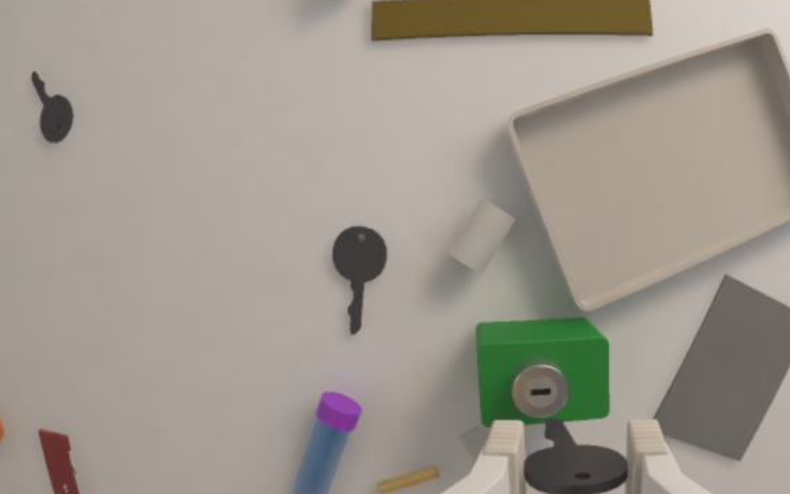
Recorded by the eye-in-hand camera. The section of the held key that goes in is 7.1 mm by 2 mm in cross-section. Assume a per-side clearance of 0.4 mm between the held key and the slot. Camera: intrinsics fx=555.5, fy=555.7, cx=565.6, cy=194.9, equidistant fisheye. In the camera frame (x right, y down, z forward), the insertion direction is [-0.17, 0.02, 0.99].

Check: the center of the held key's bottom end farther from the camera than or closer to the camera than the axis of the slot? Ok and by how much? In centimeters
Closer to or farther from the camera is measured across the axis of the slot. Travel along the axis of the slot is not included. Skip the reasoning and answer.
0.46 cm closer
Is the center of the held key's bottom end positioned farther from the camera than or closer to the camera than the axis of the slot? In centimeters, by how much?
0.46 cm closer
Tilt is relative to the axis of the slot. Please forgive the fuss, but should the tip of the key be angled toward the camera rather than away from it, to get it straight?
Yes
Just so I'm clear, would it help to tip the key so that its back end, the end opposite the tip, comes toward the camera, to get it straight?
No
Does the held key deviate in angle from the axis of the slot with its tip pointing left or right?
Left
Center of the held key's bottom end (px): (548, 420)
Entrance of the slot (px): (540, 392)
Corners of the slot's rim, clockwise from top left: (530, 389), (550, 388), (550, 394), (530, 396)
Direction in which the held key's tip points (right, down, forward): [-0.20, 0.06, 0.98]
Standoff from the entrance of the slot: 4.02 cm
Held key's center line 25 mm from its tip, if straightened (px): (561, 453)
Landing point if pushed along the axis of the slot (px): (534, 382)
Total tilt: 4 degrees
